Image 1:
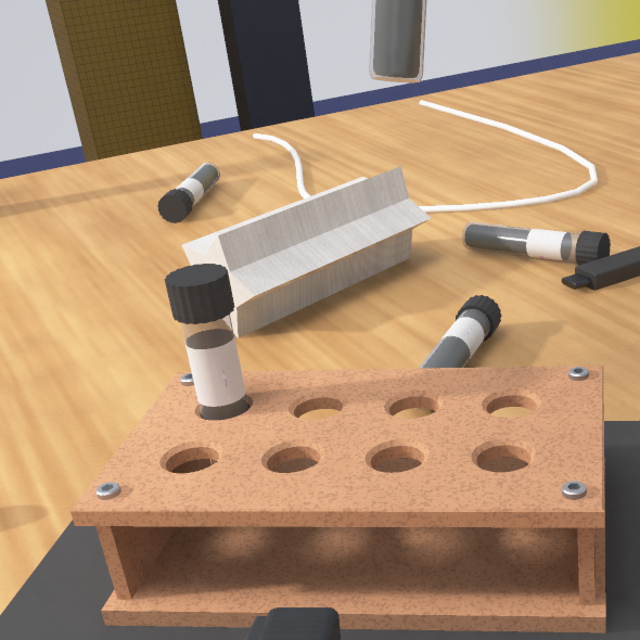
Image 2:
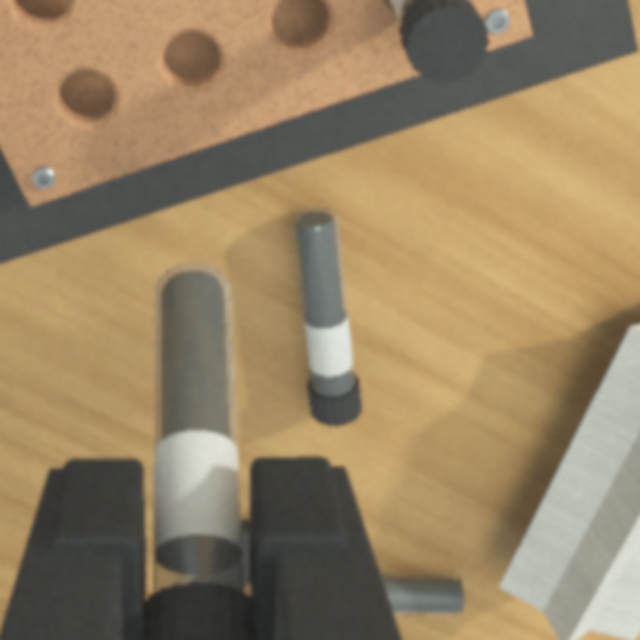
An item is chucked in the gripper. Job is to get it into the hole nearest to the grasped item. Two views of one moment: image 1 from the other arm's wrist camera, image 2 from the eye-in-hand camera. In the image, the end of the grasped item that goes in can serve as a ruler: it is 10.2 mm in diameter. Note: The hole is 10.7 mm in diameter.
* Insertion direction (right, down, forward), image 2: [0.01, -0.51, 0.86]
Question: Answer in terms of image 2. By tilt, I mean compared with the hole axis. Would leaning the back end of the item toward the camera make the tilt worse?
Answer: No
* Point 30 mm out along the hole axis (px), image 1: (398, 273)
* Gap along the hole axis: 66.7 mm
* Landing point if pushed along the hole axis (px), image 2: (190, 92)
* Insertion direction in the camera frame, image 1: [0.07, 0.87, 0.49]
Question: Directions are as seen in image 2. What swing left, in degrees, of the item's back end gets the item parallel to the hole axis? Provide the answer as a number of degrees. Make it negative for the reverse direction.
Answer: 0.4
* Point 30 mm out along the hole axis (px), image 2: (192, 130)
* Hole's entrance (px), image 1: (413, 404)
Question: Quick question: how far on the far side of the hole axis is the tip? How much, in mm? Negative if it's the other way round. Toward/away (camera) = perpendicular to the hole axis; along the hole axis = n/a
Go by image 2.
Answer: 6.2
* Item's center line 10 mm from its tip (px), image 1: (398, 24)
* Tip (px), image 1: (395, 80)
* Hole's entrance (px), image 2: (191, 61)
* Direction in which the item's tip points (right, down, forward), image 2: [-0.01, -0.75, 0.66]
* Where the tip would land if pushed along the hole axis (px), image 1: (427, 391)
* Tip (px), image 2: (192, 284)
